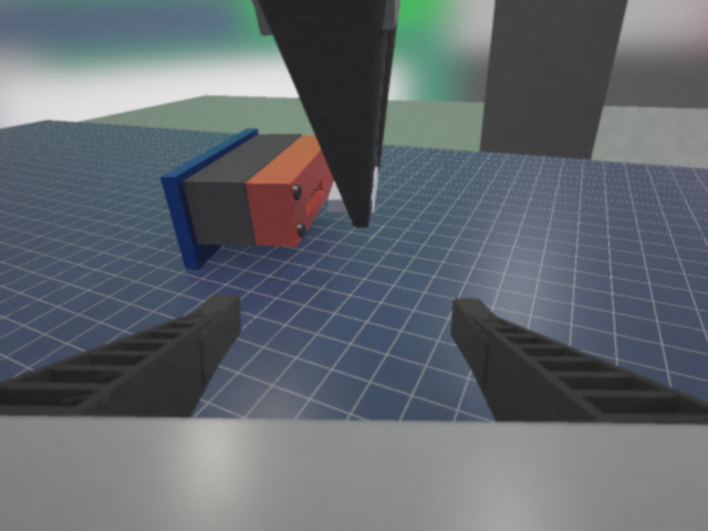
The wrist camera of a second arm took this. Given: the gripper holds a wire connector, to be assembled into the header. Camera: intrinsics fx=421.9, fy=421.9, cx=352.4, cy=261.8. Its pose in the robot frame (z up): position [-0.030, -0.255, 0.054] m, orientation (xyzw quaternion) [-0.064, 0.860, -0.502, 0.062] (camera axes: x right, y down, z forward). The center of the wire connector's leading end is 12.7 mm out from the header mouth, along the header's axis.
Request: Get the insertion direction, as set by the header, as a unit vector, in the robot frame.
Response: [1.00, 0.00, 0.00]
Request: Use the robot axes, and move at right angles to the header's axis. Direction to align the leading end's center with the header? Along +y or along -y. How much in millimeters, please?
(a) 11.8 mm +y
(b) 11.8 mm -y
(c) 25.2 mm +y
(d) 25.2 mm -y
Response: b
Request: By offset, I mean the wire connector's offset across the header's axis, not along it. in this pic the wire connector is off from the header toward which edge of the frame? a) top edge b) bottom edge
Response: a
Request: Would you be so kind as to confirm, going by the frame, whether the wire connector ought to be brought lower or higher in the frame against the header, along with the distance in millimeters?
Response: Lower, 3.6 mm
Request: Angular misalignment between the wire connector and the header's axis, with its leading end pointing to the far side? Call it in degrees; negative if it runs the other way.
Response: -3.2
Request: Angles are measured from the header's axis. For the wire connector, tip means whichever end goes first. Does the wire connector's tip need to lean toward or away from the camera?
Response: It needs to lean away from the camera.
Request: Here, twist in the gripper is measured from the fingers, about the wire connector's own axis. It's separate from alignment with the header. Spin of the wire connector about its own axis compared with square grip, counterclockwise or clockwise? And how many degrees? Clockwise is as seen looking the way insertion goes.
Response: Clockwise, 10.2°
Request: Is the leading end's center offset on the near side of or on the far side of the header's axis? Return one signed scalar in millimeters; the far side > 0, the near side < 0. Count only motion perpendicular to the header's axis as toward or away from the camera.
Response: -13.9
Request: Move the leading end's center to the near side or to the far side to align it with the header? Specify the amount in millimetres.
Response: Far side, 13.9 mm
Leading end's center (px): (333, 189)
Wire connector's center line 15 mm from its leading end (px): (366, 189)
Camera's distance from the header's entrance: 21.4 cm
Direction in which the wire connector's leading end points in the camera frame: [-0.99, -0.02, 0.12]
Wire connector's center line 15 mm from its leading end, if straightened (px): (365, 189)
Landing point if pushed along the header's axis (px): (307, 188)
